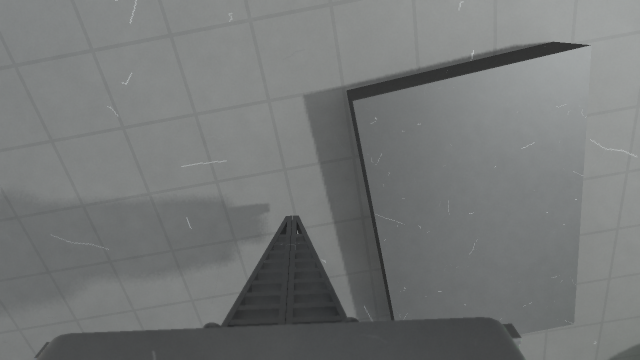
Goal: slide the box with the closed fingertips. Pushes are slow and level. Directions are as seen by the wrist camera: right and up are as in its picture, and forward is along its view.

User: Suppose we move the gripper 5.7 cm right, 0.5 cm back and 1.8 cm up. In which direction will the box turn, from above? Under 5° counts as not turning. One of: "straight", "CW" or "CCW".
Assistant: CW

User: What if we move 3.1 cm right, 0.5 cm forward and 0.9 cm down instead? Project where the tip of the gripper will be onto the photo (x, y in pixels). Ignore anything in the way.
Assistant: (359, 239)
